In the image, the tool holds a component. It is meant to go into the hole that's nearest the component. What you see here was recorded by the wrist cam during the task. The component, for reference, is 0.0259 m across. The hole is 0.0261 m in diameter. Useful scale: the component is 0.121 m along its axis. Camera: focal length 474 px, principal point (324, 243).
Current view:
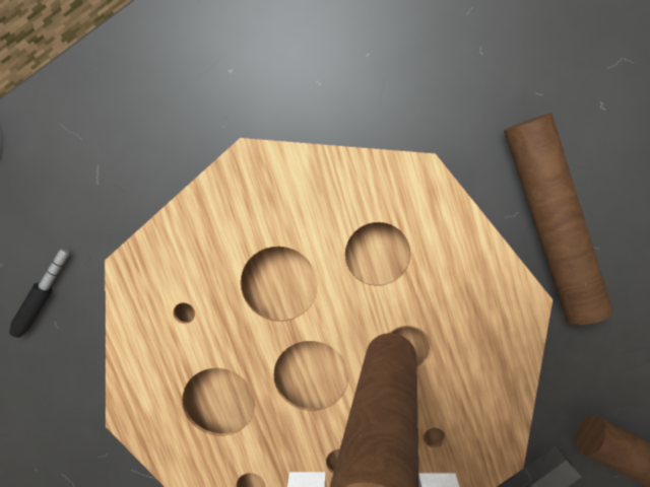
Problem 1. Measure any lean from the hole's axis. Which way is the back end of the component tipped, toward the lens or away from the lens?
Toward the lens
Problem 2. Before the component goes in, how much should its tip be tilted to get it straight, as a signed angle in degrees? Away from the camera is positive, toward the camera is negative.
-4°
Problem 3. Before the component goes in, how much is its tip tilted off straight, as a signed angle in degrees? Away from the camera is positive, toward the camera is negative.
+4°
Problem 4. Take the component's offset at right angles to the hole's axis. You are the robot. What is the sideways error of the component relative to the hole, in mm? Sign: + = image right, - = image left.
-9.5 mm
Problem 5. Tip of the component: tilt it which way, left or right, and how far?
7° to the left
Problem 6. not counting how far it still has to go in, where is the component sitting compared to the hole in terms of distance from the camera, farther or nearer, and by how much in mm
nearer, 11.4 mm
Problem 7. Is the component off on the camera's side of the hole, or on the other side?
the camera's side
